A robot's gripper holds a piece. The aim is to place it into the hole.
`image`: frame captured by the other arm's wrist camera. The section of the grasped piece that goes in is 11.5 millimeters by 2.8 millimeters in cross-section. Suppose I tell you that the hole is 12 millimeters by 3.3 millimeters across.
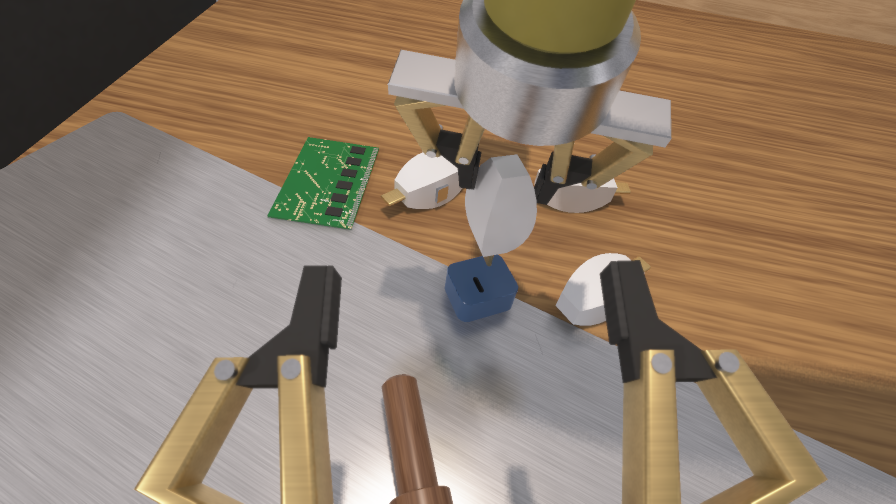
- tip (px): (486, 259)
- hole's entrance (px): (478, 284)
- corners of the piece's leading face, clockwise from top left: (481, 252), (485, 252), (491, 265), (487, 266)
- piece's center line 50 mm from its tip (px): (501, 198)
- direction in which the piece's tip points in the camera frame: [-0.09, 0.64, 0.76]
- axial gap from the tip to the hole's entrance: 11 mm
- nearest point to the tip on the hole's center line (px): (481, 273)
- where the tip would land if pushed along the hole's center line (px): (483, 270)
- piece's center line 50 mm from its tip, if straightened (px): (501, 198)

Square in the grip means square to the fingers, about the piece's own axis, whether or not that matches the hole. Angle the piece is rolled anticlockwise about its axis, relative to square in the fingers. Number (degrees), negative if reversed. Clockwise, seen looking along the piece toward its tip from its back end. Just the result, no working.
27.5

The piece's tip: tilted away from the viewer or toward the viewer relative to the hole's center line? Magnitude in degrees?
0.0°

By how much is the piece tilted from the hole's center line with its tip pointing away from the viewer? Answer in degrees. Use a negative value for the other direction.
0.0

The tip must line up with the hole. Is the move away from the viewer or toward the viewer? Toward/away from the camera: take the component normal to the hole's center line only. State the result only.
toward

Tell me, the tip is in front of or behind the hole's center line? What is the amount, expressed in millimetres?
behind, 12 mm
